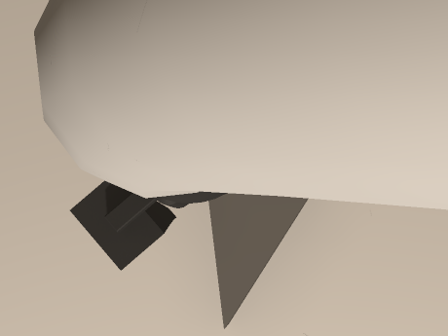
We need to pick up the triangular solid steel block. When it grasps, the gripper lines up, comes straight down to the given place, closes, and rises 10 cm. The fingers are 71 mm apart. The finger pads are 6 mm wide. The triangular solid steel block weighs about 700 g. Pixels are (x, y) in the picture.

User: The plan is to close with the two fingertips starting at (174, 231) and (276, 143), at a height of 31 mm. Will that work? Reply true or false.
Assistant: false
